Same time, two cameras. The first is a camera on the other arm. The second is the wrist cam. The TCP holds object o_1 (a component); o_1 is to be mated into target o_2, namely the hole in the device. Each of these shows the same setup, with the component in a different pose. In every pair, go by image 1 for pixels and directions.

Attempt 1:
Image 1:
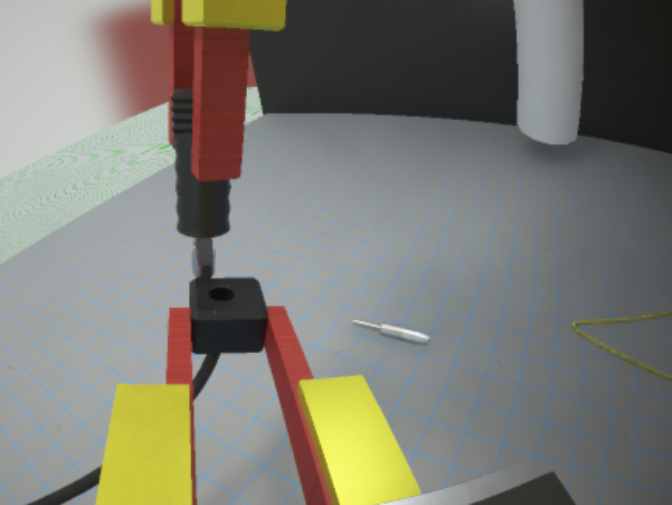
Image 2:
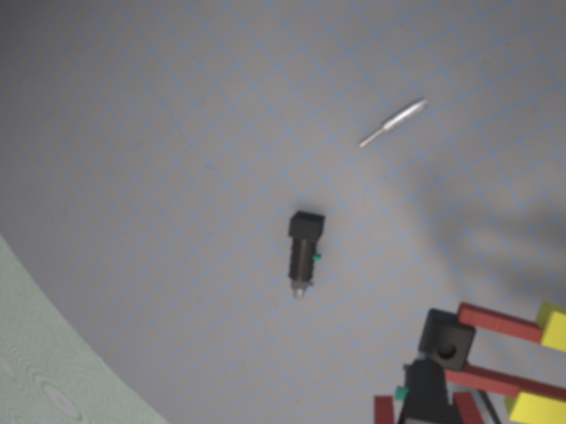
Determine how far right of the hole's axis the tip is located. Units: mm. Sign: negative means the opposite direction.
-6.1
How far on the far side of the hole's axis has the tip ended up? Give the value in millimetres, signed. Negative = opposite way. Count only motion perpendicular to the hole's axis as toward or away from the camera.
9.1
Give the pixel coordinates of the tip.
[203, 274]
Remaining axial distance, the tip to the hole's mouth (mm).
0.8 mm

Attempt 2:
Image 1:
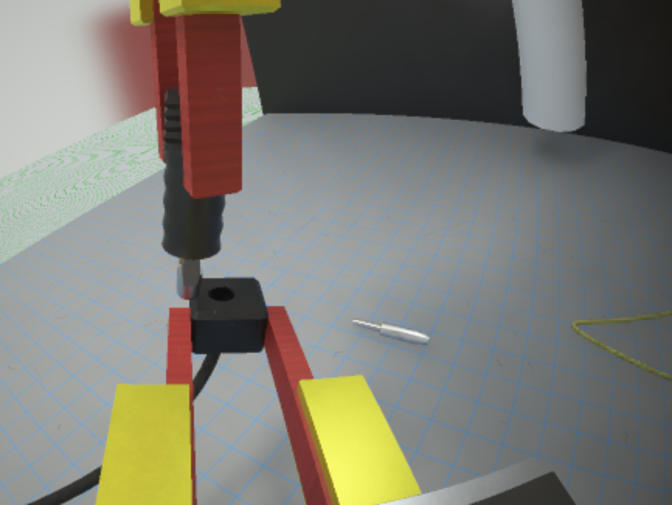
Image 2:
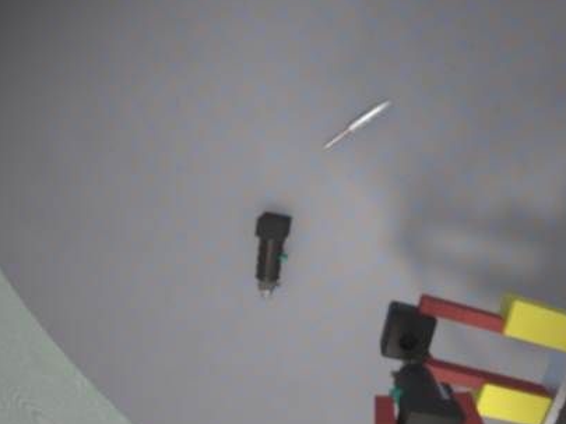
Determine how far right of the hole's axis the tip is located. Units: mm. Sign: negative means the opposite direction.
-10.3
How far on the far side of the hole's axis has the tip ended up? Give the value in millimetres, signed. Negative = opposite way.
-3.9
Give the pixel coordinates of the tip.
[188, 293]
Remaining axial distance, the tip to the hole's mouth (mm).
2.0 mm

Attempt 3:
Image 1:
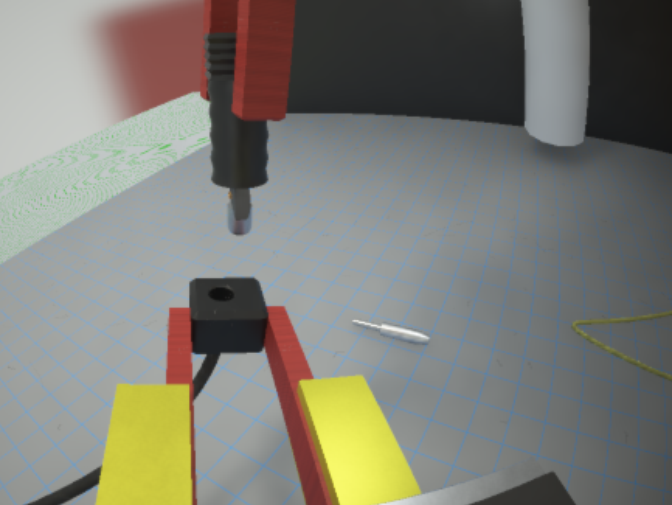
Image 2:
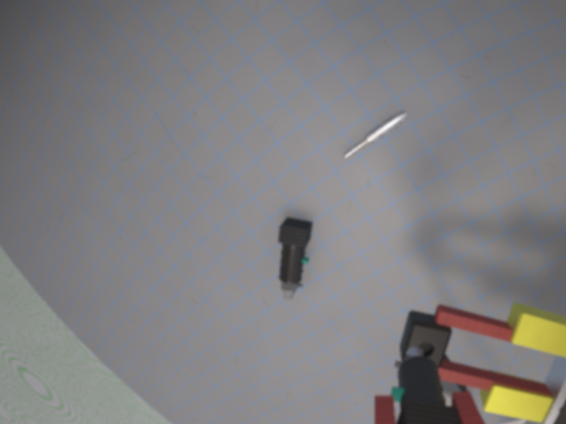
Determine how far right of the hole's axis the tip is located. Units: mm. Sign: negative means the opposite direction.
4.4
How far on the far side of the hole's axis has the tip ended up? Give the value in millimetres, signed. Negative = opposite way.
9.6
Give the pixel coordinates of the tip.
[239, 230]
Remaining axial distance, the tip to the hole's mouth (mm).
17.5 mm
